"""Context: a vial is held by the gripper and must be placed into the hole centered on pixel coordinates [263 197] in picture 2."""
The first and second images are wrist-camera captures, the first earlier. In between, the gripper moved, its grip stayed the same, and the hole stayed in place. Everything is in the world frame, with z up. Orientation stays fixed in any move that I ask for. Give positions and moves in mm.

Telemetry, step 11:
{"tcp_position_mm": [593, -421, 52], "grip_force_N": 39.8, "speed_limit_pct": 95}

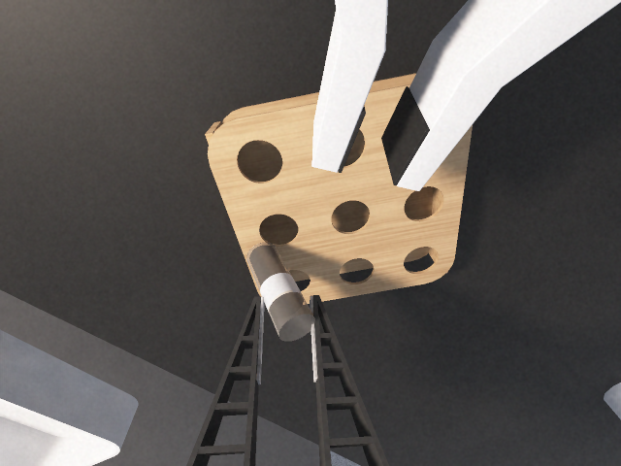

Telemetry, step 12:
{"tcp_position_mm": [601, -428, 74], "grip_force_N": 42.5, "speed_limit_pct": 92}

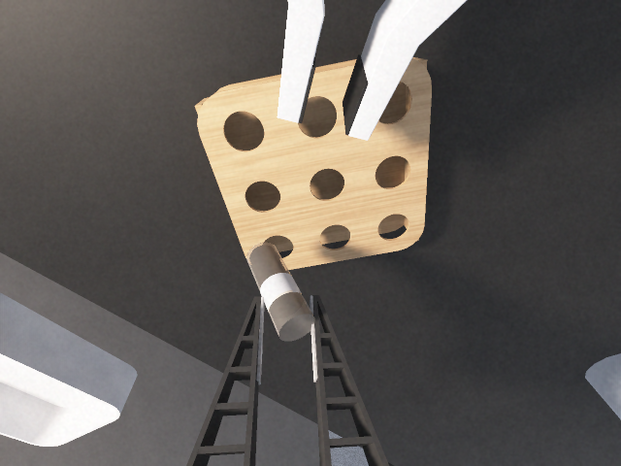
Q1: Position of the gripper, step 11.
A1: [593, -421, 52]
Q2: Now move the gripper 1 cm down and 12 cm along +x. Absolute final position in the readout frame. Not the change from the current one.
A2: [721, -428, 64]
